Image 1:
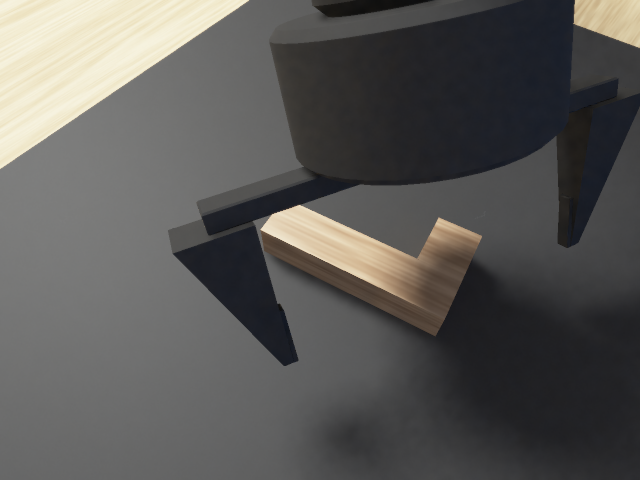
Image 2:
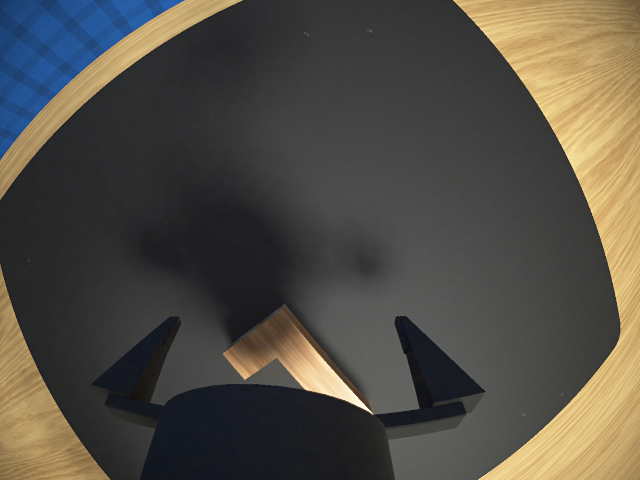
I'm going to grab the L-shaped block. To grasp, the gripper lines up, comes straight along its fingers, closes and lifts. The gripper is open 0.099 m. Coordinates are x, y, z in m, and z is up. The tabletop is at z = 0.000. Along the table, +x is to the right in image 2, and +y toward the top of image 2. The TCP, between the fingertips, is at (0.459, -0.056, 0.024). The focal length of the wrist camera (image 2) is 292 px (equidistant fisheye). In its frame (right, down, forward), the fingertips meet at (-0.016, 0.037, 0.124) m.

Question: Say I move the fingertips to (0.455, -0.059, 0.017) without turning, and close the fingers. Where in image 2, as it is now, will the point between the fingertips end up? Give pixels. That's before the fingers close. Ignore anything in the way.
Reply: (277, 326)

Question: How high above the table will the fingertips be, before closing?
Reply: 0.017 m

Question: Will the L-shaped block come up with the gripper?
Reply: No
